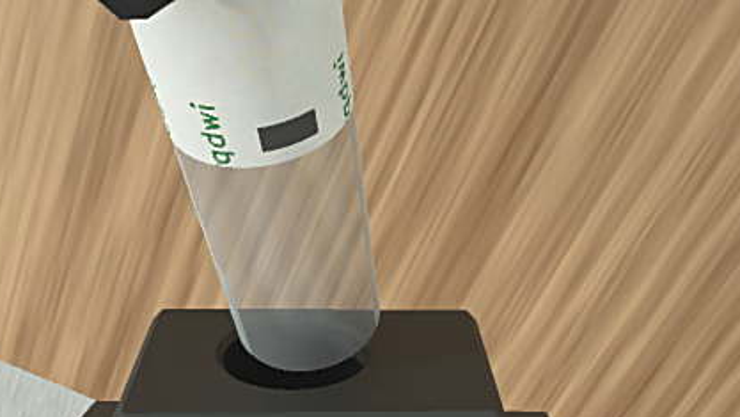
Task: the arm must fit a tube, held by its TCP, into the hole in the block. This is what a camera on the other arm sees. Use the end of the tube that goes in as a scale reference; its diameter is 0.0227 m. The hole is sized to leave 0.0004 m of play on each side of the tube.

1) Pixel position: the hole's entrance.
(295, 349)
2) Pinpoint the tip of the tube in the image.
(309, 319)
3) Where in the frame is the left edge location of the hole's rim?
(222, 351)
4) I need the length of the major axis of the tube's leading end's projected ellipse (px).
128 px
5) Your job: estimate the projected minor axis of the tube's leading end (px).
93 px
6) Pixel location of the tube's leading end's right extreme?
(372, 312)
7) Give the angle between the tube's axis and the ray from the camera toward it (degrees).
44°
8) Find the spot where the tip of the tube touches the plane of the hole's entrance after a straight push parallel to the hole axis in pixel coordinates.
(310, 349)
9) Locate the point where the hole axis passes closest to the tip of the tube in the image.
(293, 320)
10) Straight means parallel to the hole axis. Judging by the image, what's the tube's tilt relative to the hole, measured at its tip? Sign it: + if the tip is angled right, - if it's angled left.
8°
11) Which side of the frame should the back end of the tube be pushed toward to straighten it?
Right
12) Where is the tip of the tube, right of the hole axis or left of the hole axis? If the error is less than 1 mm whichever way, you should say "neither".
Right
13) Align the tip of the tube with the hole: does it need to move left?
Yes
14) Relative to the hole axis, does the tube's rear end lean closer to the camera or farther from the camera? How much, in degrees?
Closer, 20°
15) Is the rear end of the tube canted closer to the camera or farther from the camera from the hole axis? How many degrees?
Closer, 20°
